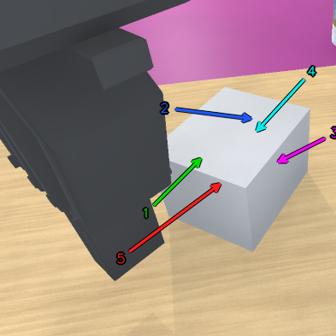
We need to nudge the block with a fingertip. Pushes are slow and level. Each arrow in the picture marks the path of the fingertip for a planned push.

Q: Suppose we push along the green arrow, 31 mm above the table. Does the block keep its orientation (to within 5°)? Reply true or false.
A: false
